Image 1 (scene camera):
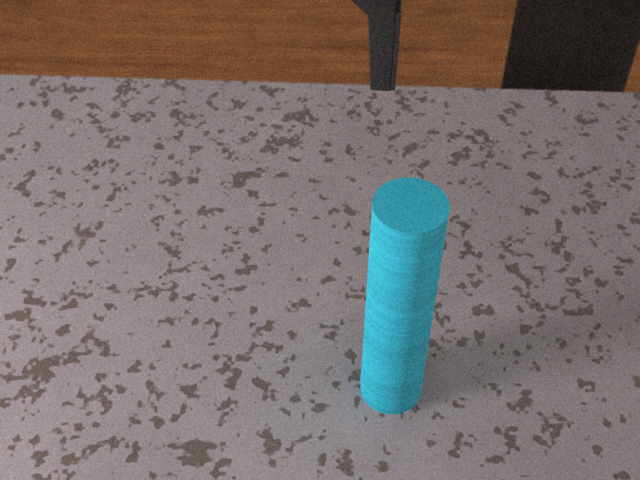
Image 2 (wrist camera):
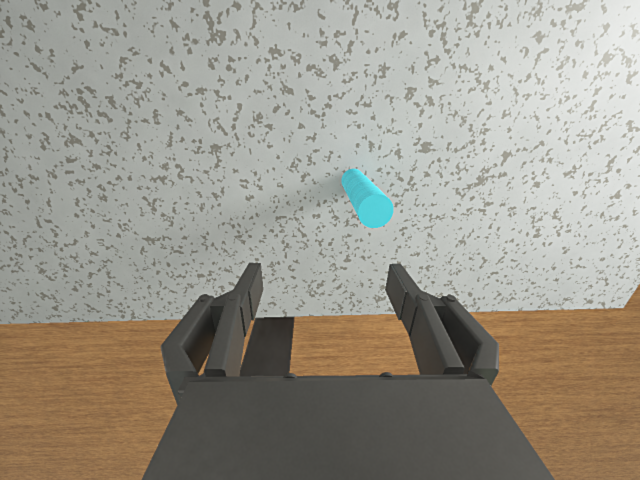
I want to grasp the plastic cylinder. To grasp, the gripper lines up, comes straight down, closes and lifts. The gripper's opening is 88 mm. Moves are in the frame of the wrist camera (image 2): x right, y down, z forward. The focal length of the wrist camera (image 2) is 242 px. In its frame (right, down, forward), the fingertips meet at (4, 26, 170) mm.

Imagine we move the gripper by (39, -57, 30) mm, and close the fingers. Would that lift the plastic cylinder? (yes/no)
yes
